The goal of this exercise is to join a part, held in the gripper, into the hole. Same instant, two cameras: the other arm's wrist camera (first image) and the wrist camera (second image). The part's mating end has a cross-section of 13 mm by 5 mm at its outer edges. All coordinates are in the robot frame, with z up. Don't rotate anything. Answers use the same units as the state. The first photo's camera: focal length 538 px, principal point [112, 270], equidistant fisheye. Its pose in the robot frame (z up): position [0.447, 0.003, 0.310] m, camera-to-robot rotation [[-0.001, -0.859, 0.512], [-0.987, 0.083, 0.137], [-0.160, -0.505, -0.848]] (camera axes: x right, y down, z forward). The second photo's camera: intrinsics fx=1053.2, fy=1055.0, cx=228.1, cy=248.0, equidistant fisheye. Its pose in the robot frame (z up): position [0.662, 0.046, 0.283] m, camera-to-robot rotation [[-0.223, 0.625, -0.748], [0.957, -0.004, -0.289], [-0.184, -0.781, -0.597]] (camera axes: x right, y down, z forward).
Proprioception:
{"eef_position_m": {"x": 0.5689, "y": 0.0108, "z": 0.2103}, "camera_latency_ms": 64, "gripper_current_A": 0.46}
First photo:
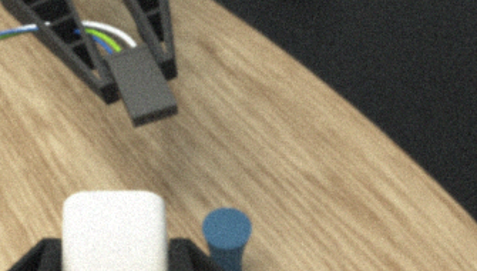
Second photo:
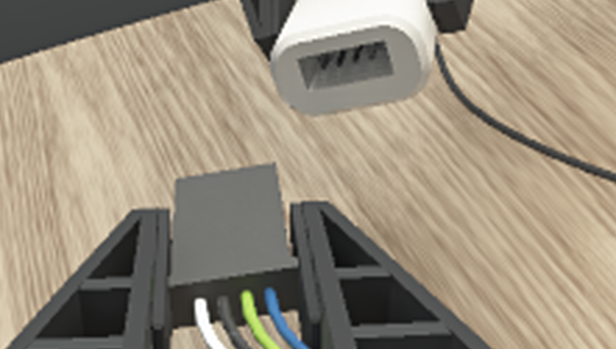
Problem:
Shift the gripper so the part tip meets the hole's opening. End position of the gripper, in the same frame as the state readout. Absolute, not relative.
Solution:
{"x": 0.5394, "y": 0.0221, "z": 0.2108}
